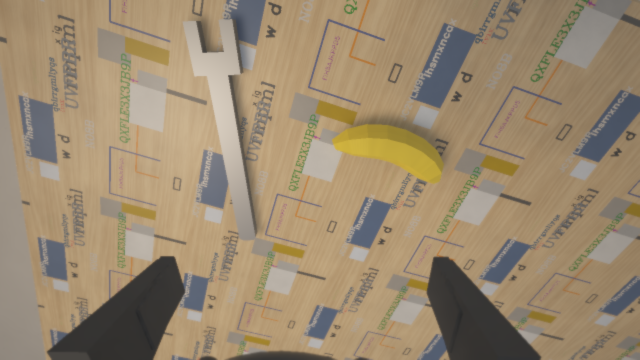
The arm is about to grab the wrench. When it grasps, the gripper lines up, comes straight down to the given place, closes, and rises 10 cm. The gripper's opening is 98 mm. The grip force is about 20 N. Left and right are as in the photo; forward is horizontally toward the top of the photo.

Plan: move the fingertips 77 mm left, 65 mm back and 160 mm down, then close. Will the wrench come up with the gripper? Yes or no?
No

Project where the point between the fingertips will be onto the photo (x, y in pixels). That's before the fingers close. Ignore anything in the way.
(237, 202)

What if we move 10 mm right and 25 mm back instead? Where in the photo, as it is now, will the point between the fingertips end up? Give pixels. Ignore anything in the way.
(327, 318)

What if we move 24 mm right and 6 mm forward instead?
(364, 263)

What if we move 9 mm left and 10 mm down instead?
(284, 256)

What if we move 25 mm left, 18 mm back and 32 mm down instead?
(259, 255)

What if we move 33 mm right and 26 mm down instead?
(377, 235)
